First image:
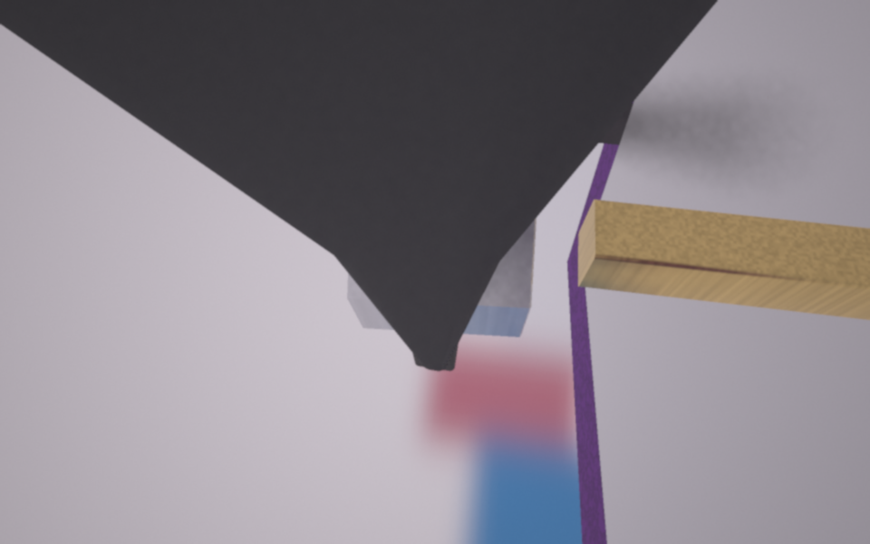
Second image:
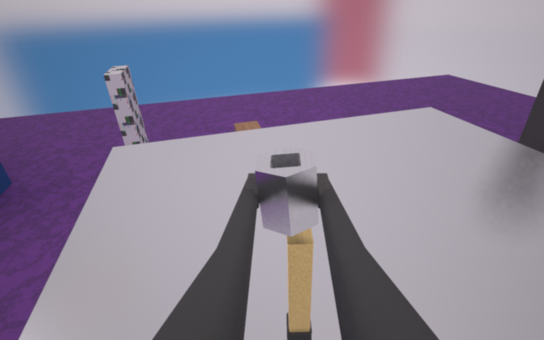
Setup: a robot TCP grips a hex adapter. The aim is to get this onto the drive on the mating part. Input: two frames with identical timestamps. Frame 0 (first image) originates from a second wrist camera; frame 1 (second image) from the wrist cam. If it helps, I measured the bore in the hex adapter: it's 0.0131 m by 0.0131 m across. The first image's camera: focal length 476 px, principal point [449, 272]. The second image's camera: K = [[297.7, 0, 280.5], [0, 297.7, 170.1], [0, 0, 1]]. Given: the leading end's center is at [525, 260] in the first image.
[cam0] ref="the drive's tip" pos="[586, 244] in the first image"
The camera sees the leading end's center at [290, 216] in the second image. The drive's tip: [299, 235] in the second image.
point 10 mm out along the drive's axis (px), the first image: [533, 238]
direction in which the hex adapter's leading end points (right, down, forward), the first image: [1.00, 0.05, -0.05]
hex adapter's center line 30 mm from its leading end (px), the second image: [285, 161]
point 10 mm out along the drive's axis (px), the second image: [299, 219]
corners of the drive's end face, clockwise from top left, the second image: [286, 227], [311, 226], [313, 243], [287, 244]
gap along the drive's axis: 11 mm
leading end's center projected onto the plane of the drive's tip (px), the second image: [290, 234]
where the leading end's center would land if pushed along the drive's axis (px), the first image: [584, 267]
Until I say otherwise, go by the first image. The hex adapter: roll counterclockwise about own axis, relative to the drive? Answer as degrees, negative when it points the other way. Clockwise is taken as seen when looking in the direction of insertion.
-1
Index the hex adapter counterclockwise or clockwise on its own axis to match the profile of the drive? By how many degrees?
counterclockwise, 1°
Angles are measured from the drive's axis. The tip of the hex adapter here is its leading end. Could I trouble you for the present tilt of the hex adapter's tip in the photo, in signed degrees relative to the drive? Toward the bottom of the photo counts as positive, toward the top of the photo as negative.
-4°
